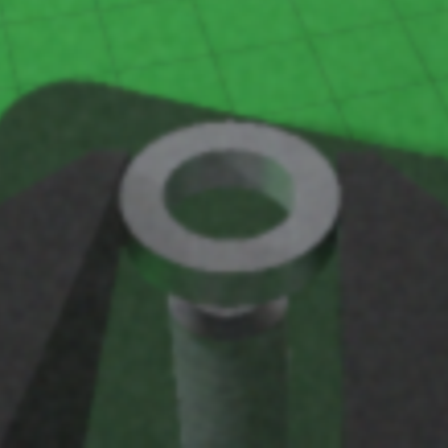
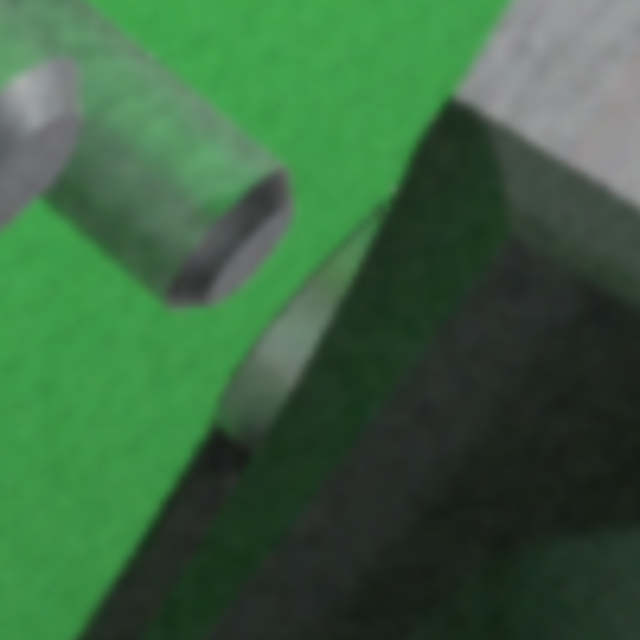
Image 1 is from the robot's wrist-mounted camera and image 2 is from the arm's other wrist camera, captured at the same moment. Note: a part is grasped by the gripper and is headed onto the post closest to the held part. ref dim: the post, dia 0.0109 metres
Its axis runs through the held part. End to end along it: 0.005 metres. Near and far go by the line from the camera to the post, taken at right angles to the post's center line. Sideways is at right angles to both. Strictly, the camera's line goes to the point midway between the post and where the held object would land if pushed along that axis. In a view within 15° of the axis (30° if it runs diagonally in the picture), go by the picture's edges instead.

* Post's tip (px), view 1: (227, 285)
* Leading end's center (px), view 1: (230, 231)
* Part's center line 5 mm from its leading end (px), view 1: (229, 193)
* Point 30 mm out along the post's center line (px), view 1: (215, 47)
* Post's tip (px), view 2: (250, 257)
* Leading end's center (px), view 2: (323, 298)
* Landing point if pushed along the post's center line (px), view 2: (268, 252)
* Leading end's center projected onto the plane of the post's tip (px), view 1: (231, 261)
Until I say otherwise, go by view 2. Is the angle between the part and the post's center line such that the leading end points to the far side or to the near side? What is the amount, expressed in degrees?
Near side, 2.1°
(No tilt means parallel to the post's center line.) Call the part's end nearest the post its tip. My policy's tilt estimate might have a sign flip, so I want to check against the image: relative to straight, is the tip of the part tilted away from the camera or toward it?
The tip is tilted toward the camera.
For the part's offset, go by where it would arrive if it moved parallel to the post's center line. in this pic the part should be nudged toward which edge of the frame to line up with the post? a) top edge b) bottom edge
b
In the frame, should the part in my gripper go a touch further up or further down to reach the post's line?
down
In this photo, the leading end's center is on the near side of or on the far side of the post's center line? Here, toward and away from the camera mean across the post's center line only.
Far side
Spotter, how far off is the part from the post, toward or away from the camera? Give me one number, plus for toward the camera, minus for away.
-2.8 mm
